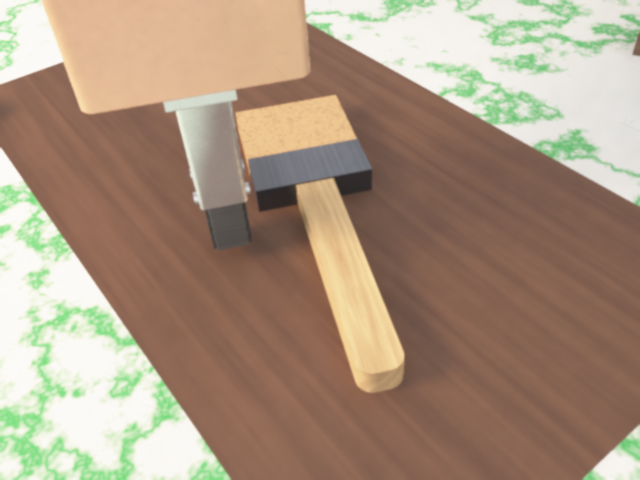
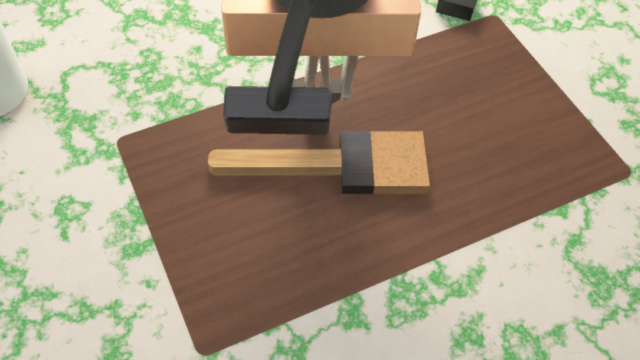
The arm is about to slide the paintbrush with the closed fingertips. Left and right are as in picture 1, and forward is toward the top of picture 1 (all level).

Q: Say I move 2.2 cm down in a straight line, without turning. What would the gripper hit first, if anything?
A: The table
